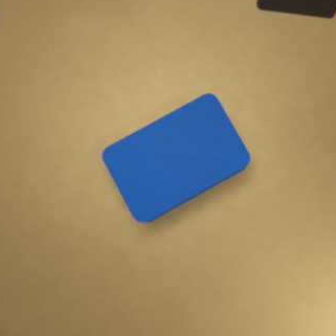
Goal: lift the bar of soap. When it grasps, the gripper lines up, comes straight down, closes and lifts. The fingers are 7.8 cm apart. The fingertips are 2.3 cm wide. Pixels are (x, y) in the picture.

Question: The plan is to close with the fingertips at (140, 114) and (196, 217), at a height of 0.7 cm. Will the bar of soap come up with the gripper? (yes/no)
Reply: yes
